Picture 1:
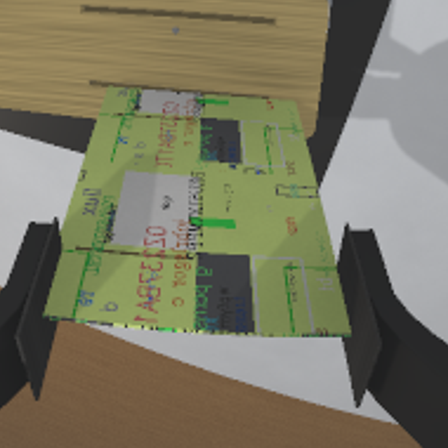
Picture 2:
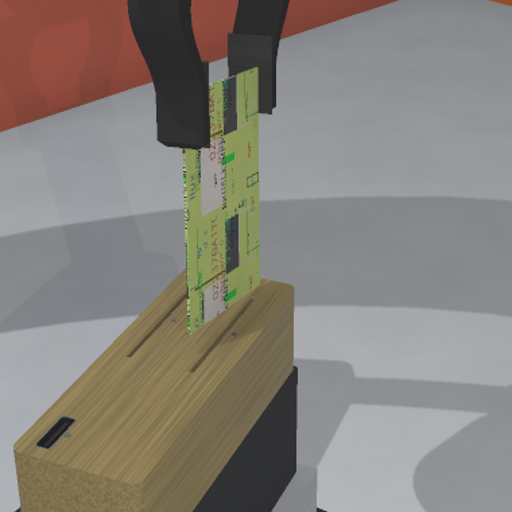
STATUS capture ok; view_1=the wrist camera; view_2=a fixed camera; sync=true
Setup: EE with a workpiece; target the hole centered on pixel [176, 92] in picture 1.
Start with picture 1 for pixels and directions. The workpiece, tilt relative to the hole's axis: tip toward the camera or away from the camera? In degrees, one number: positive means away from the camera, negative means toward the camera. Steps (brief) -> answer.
Tip at (202, 94)
50 mm back along its center line: (199, 202)
If it were straight, that would be at (166, 212)
The difference has a component of 17.5 px toward the camera
At about 3.35 px/mm, that's 17.5 / 3.35 = 5.2 mm
Its back end leans asin(5.2 / 50) = 6° that way, so its tip points away from the camera
Answer: 6

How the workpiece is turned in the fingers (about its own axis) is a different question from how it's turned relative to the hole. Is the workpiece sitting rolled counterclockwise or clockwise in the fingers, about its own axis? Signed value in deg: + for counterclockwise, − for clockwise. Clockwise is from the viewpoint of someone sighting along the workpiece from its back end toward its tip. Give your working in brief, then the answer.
Across its tip, its midline runs from (113, 87) to (290, 101)
Square in the fingers, that would run from (113, 92) to (291, 96)
So it's rolled about 4° clockwise
Answer: -4

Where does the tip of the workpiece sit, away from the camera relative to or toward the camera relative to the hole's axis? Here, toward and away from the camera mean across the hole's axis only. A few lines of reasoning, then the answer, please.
Picture 1: tip at (202, 94), hole at (176, 92)
Picture 2: tip at (225, 308), hole at (223, 332)
Let g be the gap along the axis, d the offset away from picture 1's camera, and s the offset to the right in picture 1
s ≈ 7.2 mm
In picture 1 it looks -1.9 mm out along the axis: 0.55 g + 0.84 d - 0.03 s = -1.9
In picture 2 it looks 8.6 mm out along the axis: 0.84 g - 0.35 d + 0.4 s = 8.6
Solving: g = 4.7 mm, d = -5.1 mm
Answer: Toward

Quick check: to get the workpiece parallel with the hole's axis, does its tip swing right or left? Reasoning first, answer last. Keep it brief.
Tip at (202, 94)
50 mm back along its center line: (199, 202)
If it were straight, that would be at (166, 212)
The difference has a component of 27.5 px right
At about 4.63 px/mm, that's 27.5 / 4.63 = 5.9 mm
Its back end leans asin(5.9 / 50) = 7° that way, so its tip points left
Answer: Right

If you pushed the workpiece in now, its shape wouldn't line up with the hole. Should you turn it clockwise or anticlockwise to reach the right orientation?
Turn it anticlockwise.

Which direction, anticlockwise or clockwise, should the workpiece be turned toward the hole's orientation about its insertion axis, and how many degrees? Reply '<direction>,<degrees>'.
anticlockwise,4
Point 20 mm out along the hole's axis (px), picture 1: (162, 130)
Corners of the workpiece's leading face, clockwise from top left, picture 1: (113, 86), (290, 100), (290, 102), (113, 89)
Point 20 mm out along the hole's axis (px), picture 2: (222, 285)
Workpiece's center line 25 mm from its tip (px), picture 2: (224, 245)
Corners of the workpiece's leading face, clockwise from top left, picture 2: (190, 333), (256, 286), (258, 286), (192, 333)
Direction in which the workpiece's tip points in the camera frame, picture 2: [0.00, 0.94, 0.33]
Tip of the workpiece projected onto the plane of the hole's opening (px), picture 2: (226, 319)
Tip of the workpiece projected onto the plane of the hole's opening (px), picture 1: (204, 86)

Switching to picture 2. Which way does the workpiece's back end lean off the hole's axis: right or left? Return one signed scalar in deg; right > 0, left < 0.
0
